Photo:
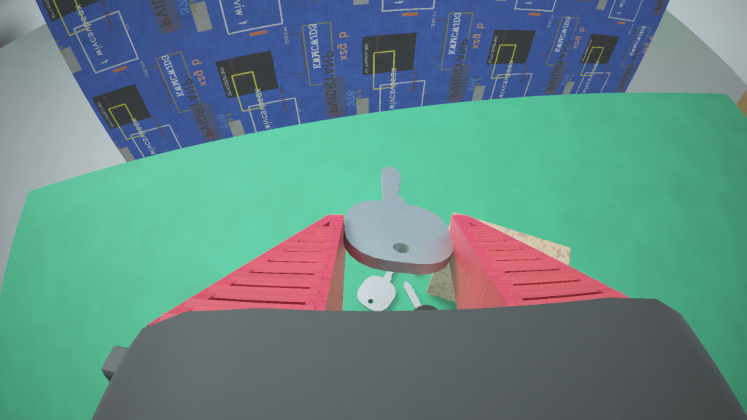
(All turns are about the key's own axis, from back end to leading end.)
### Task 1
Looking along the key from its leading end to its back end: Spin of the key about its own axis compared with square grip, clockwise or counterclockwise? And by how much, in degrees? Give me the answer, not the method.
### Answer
counterclockwise, 8.7°
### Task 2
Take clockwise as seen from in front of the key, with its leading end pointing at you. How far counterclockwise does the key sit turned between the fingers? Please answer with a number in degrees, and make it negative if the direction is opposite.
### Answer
+8.7
